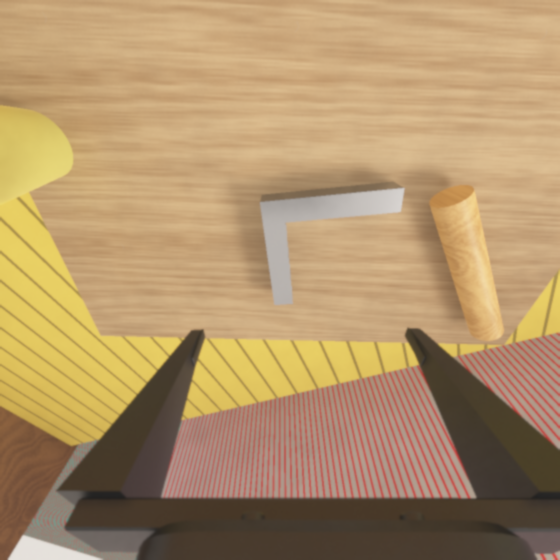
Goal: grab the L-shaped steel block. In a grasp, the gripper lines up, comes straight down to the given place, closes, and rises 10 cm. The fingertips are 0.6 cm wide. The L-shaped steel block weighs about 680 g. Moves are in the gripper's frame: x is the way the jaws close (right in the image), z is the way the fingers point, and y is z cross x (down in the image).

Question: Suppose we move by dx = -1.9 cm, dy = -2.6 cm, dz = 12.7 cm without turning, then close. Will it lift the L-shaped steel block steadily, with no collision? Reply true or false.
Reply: false
